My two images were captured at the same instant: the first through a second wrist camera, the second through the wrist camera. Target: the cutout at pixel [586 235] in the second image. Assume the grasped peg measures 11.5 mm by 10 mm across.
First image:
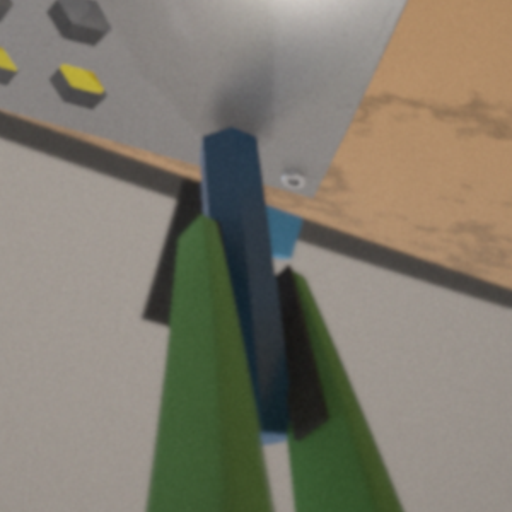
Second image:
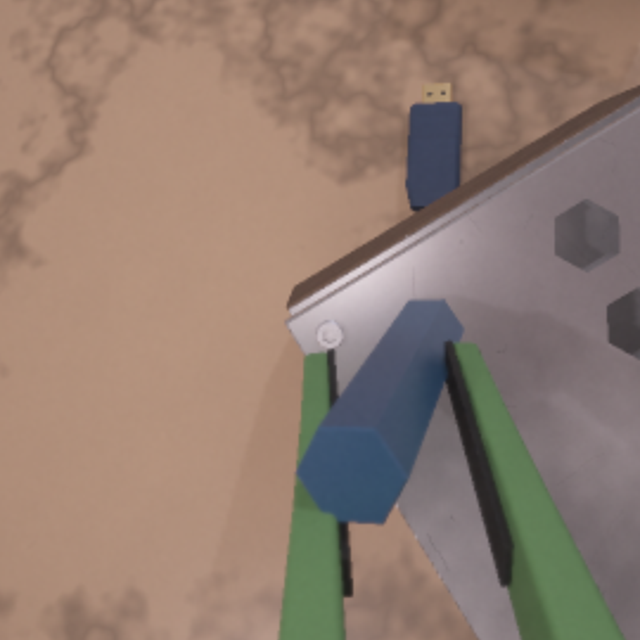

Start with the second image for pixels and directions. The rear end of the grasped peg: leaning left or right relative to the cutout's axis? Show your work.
Leading end at [428, 329]
50 mm back along its center line: [359, 460]
If it were straight, that would be at [497, 401]
The difference has a component of 135.1 px left
At about 9.98 px/mm, that's 135.1 / 9.98 = 13.5 mm
Its rear end leans asin(13.5 / 50) = 16° that way, so its leading end points right
Final answer: left

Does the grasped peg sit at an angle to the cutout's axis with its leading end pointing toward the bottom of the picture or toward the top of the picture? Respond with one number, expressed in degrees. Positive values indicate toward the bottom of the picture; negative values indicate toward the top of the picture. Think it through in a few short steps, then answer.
Leading end at [428, 329]
50 mm back along its center line: [359, 460]
If it were straight, that would be at [497, 401]
The difference has a component of 65.4 px toward the bottom of the picture
At about 9.89 px/mm, that's 65.4 / 9.89 = 6.6 mm
Its rear end leans asin(6.6 / 50) = 8° that way, so its leading end points toward the top of the picture
Final answer: -8

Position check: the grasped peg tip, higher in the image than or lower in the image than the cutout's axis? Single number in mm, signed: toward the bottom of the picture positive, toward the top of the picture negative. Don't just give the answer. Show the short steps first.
Leading end at [428, 329], cutout at [586, 235]
Gap along the axis ≈ 3.0 mm
Pushed straight in, it lands at [426, 326]
Its miss has a component of 91.2 px toward the bottom of the picture
Scale that way ≈ 6.03 px/mm
Offset = 91.2 / 6.03 = 15.1 mm
Final answer: 15.1
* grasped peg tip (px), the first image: [227, 144]
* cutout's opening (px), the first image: [77, 87]
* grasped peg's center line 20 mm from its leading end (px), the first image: [237, 240]
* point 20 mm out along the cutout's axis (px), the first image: [37, 166]
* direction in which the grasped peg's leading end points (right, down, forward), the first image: [-0.04, -0.81, 0.59]
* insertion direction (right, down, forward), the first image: [0.26, -0.74, 0.62]
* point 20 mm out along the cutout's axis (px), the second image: [635, 239]
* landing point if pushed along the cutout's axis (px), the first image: [230, 133]
